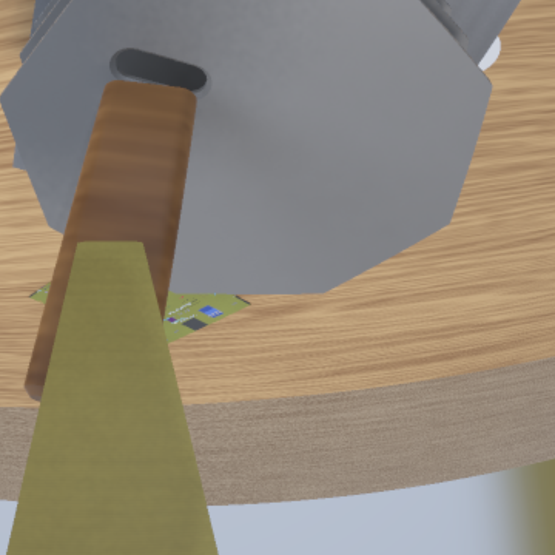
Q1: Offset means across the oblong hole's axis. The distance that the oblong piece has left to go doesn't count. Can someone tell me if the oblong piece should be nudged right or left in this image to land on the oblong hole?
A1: It should be nudged right.

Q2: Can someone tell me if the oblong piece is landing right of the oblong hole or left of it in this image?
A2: It's landing left of it.

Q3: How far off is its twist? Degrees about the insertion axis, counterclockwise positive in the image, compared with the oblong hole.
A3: +12

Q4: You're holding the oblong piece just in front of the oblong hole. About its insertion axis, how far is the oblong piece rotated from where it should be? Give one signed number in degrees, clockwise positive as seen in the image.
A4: -12°

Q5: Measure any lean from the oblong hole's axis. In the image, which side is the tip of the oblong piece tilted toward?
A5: Right

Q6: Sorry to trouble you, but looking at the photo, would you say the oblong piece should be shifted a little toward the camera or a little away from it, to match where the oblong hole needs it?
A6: toward

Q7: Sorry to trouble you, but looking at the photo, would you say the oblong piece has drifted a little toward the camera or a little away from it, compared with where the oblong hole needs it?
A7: away

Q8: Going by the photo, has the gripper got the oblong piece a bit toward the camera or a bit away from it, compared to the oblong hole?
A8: A bit away from the camera, 2.2 mm.

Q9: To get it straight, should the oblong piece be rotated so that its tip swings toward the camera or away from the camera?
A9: Away from the camera
